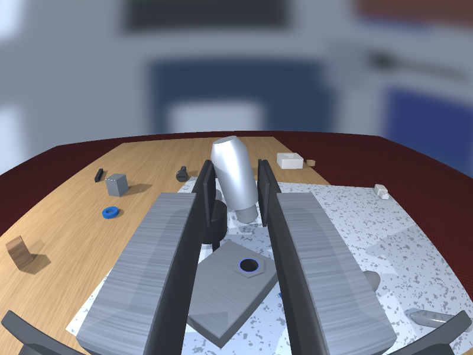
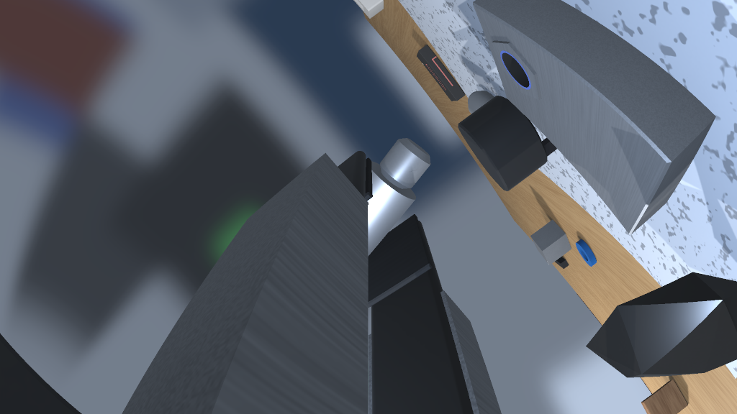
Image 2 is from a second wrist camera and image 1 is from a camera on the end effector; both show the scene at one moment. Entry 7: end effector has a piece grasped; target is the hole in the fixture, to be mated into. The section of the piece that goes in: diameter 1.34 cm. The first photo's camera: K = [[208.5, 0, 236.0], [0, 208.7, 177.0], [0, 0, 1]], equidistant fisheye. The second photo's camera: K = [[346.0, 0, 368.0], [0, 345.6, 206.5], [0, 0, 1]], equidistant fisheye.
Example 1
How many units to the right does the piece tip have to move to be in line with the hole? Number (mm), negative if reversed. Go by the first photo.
1.7
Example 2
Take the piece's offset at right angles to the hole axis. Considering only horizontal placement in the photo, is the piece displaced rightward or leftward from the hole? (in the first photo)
It's displaced leftward.
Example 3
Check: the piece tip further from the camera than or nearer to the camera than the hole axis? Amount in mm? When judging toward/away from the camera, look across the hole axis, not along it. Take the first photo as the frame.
0.5 mm further
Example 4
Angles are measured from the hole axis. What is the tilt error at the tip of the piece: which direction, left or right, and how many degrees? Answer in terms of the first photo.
Right, 16°
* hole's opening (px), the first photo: (249,265)
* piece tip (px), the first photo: (248,219)
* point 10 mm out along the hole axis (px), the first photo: (249,255)
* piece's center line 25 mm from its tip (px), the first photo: (238,184)
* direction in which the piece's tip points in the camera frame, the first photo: [0.27, 0.89, 0.37]
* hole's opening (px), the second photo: (515,70)
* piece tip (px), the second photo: (418,146)
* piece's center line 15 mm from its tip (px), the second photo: (390,182)
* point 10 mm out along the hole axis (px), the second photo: (492,86)
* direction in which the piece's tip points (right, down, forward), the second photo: [0.59, -0.75, -0.31]
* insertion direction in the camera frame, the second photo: [0.78, -0.58, -0.24]
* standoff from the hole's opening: 41.5 mm
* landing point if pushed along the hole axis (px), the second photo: (517,74)
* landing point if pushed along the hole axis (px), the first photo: (246,264)
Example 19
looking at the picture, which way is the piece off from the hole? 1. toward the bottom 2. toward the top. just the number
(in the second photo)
1
